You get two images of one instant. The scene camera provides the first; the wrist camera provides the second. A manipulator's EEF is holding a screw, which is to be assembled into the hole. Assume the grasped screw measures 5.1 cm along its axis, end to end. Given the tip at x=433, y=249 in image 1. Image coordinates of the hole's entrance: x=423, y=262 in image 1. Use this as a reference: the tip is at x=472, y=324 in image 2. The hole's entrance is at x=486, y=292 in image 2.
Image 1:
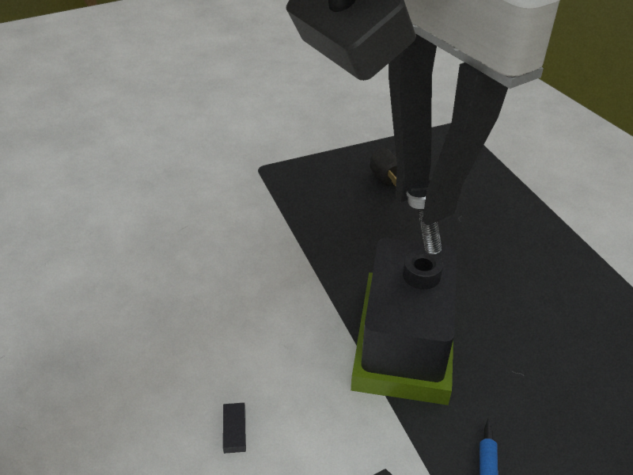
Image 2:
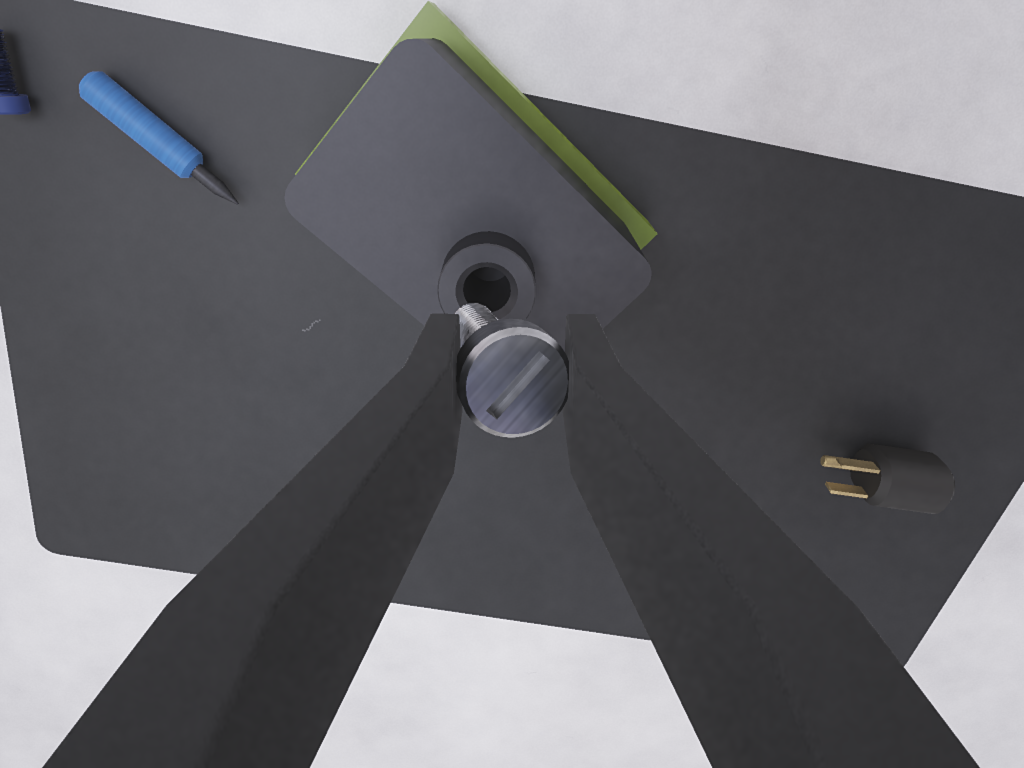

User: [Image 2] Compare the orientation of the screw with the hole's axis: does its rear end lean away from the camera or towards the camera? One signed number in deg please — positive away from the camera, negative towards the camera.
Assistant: -10

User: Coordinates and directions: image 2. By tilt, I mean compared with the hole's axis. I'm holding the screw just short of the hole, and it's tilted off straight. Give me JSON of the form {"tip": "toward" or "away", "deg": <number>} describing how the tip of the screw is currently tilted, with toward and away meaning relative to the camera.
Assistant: {"tip": "away", "deg": 10}

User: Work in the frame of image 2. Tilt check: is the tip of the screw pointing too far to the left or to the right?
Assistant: left

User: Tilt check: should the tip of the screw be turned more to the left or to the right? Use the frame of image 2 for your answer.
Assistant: right

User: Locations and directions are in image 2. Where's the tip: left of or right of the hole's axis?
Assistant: Left

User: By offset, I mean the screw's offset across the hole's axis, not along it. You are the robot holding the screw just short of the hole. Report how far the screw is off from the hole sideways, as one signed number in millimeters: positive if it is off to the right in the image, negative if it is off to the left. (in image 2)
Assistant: -2.8 mm

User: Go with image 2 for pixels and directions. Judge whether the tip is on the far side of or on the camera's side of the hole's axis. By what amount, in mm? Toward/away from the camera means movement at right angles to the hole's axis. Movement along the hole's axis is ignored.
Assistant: Far side, 4.5 mm
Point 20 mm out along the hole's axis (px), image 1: x=427, y=242
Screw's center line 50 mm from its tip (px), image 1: x=423, y=190
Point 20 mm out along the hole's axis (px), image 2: x=483, y=319
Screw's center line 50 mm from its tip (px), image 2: x=516, y=383
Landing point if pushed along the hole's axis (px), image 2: x=474, y=306
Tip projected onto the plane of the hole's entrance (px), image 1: x=431, y=263

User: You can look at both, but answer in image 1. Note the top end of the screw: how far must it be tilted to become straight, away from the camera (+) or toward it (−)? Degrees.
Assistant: -3°

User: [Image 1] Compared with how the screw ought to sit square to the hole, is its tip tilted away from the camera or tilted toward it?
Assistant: Toward it
